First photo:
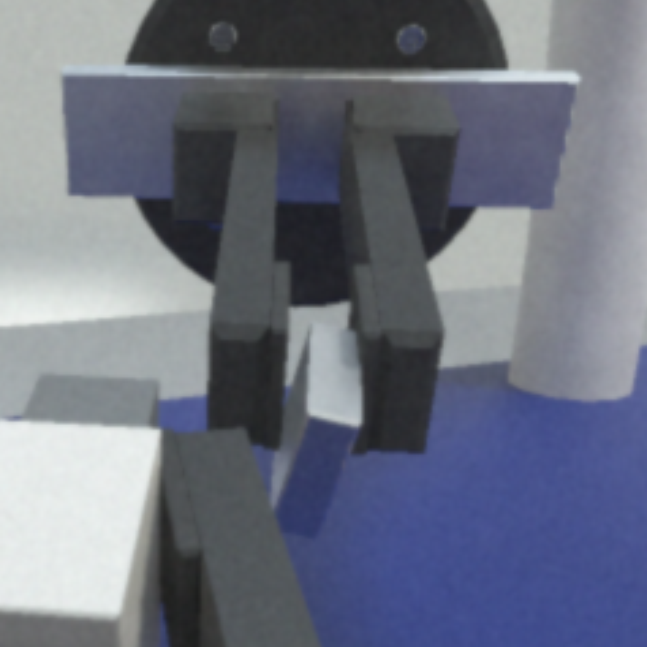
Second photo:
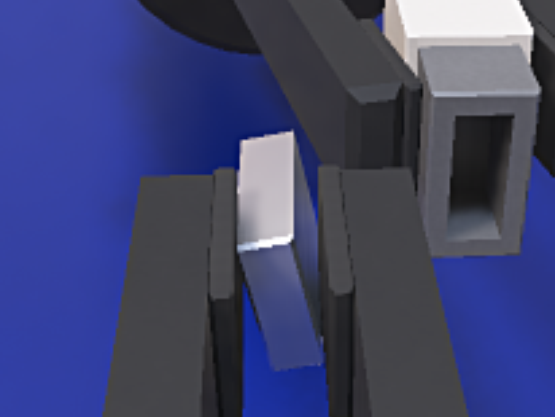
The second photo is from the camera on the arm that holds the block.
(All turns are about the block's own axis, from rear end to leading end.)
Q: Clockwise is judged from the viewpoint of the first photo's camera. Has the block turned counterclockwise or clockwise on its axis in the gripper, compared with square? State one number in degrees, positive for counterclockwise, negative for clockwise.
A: -11
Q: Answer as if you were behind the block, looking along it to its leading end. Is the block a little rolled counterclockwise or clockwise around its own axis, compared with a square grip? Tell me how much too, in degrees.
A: 11° counterclockwise
